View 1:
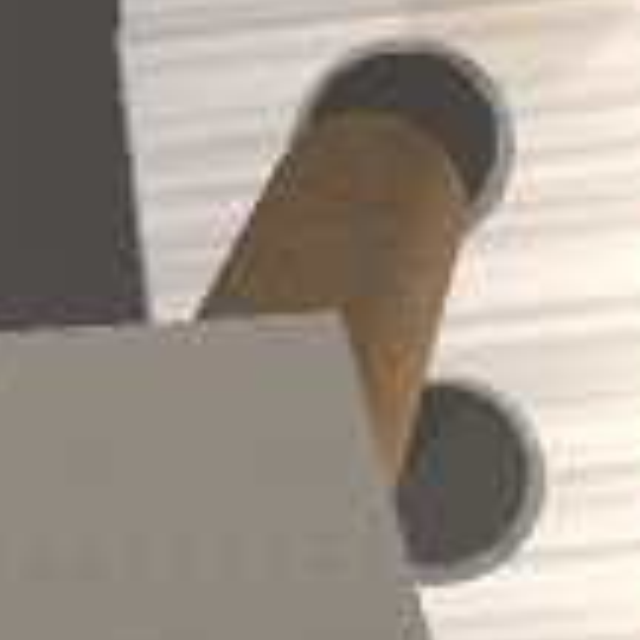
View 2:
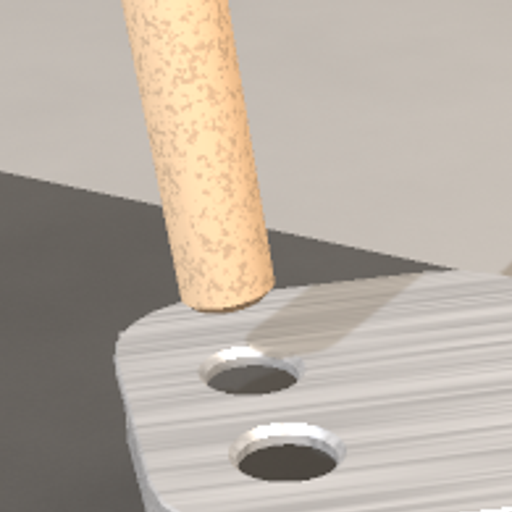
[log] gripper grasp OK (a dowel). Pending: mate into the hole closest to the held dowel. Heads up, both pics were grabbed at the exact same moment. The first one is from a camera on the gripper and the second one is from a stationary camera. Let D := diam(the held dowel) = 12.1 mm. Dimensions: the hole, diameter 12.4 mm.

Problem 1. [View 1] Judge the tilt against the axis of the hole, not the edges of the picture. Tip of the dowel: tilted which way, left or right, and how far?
7° to the right
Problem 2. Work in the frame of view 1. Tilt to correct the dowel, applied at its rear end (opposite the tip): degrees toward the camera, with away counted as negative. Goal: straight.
-5°
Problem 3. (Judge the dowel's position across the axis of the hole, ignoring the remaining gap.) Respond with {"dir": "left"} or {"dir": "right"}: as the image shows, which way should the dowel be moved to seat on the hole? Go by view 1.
{"dir": "right"}
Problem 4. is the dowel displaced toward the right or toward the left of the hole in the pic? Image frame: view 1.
toward the left
